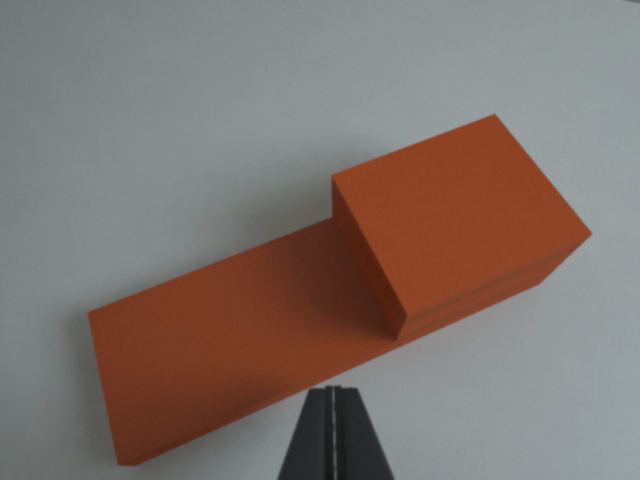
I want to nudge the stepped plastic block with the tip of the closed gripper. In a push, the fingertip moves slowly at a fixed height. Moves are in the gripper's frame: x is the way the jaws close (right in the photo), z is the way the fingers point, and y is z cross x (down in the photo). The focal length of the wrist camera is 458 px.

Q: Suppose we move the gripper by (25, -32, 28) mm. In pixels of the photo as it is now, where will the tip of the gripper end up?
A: (412, 252)

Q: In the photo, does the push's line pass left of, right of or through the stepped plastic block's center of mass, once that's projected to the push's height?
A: Right of it

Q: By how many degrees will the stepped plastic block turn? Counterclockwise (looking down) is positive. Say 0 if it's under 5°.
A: 12
